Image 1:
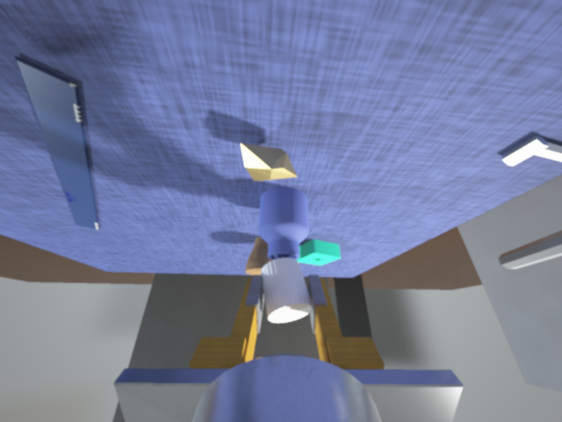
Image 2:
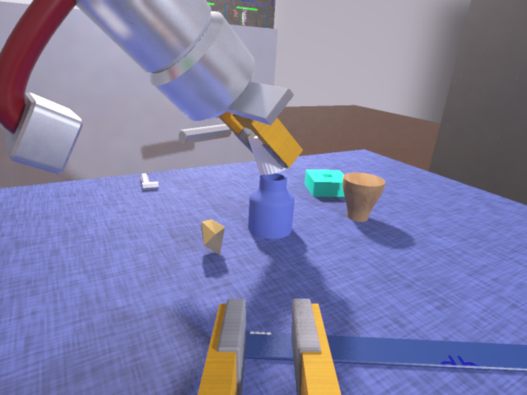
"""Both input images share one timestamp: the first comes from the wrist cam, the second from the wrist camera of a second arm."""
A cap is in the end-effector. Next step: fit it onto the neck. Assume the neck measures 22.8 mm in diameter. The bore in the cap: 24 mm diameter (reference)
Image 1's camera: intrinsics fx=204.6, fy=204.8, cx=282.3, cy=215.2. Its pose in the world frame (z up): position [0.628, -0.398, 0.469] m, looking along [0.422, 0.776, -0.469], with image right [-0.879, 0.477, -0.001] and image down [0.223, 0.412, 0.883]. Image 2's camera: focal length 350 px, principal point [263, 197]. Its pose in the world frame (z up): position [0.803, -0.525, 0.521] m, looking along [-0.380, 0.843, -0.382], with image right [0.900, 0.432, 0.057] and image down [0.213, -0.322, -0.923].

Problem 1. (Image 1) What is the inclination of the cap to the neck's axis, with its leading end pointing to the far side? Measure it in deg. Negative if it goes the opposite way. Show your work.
If it were straight, the cap would be seen about 77° from end-on
It's seen about 61° from end-on
Its tail end leans 77 - 61 = 16° to the near side, so its leading end points to the far side
Answer: 16
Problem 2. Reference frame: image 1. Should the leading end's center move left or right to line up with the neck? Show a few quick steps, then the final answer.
Leading end at [280, 269], neck at [283, 257]
Gap along the axis ≈ 8.4 mm
Pushed straight on, it lands at [280, 257]
Its miss has a component of 3.2 px left
Scale that way ≈ 1.39 px/mm
Offset = 3.2 / 1.39 = 2.3 mm
Answer: Right
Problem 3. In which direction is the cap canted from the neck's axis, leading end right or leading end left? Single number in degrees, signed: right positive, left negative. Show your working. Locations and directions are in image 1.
Leading end at [280, 269]
30 mm back along its center line: [290, 313]
If it were straight, that would be at [280, 316]
The difference has a component of 10.2 px right
At about 1.63 px/mm, that's 10.2 / 1.63 = 6.3 mm
Its tail end leans asin(6.3 / 30) = 12° that way, so its leading end points left
Answer: -12
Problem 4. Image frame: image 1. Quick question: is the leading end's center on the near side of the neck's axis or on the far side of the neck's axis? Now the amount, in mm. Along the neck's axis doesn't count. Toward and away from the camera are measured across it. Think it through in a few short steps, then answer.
Image 1: leading end at [280, 269], neck at [283, 257]
Image 2: leading end at [275, 167], neck at [273, 176]
Let g be the gap along the axis, d the offset away from image 1's camera, and s the offset to the right in image 1
s ≈ -2.3 mm
In image 1 it looks 7.9 mm out along the axis: 0.96 g + 0.28 d = 7.9
In image 2 it looks 1.1 mm across the axis (right is positive): 0.78 d - 0.62 s = 1.1
Solving: g = 8.4 mm, d = -0.4 mm
Answer: Near side, 0.4 mm
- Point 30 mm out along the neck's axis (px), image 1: [283, 302]
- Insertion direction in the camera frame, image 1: [0.00, -0.88, 0.47]
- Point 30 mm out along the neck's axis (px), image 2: [276, 140]
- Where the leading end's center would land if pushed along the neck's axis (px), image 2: [274, 177]
